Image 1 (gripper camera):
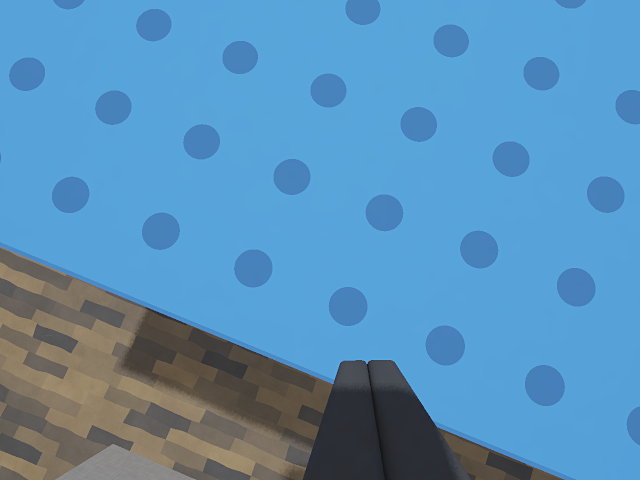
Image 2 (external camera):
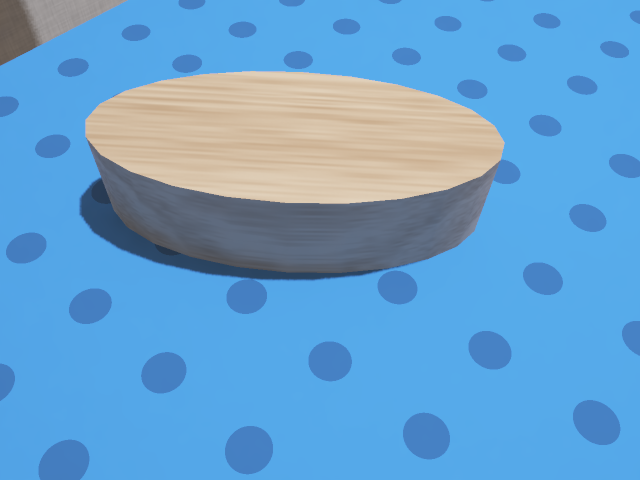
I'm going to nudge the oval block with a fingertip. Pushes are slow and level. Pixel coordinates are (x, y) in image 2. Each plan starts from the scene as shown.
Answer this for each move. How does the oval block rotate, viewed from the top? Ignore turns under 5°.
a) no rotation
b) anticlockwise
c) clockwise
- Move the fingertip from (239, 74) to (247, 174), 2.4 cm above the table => b
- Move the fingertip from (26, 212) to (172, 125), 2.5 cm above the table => c
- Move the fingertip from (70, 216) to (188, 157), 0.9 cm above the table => c
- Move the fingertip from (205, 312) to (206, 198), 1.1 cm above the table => c
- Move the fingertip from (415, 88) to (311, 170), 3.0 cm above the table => c
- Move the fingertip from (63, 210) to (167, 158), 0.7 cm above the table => c
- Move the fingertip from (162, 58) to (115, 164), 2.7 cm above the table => b
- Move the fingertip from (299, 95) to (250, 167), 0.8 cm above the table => b
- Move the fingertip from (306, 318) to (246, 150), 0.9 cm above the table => c
